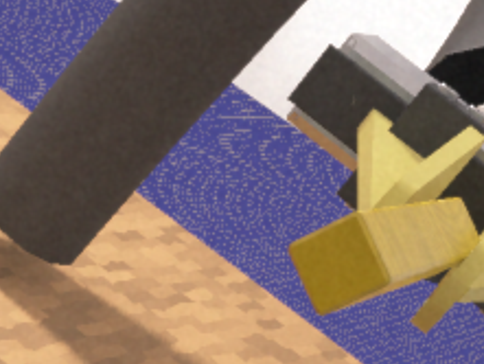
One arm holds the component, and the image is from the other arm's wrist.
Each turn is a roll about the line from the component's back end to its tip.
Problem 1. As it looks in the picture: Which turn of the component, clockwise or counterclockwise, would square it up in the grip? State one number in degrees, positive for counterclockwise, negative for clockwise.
25
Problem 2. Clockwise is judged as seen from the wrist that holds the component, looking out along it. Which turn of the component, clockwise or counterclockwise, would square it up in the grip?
Clockwise
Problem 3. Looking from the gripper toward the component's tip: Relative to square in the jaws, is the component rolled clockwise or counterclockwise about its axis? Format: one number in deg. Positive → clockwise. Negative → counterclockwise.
-25
